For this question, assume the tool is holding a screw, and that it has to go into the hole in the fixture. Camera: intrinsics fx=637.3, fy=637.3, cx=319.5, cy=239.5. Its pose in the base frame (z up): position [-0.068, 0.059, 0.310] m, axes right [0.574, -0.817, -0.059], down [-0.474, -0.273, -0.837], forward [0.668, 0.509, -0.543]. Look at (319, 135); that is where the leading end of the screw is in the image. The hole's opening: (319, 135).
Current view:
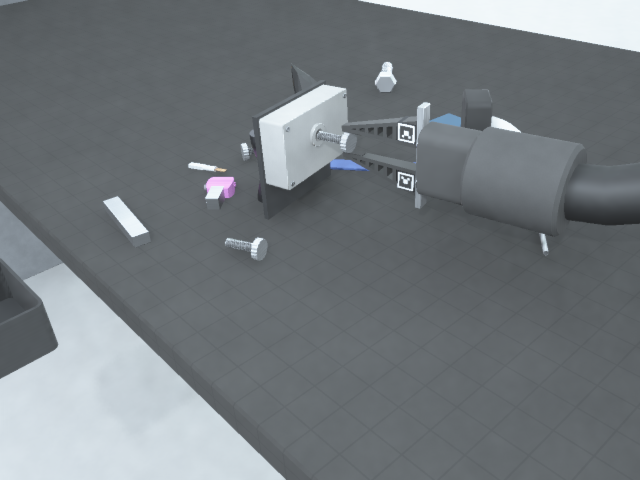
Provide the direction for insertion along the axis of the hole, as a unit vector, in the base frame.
[0.00, 1.00, 0.00]
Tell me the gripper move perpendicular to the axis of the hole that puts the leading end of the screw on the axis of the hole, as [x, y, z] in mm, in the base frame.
[0.0, 0.0, 0.0]
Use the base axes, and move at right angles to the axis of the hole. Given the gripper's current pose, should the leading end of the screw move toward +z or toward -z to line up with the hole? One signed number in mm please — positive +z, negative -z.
0
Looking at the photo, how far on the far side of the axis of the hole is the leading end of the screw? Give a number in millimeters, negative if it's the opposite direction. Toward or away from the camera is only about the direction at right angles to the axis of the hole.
0
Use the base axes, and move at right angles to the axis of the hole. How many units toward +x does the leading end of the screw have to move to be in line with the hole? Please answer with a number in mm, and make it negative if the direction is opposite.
0
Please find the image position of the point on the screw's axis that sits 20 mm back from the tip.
(337, 139)
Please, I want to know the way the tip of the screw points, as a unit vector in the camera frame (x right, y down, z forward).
[-0.82, -0.27, 0.51]
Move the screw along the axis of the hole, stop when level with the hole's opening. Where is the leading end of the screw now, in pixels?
(319, 135)
